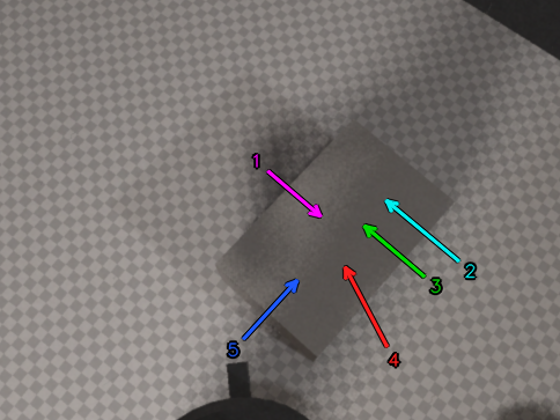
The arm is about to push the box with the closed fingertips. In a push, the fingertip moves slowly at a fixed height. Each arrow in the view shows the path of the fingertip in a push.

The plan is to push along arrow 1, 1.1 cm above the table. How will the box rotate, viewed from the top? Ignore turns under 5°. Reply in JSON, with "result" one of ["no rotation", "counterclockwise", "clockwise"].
{"result": "clockwise"}
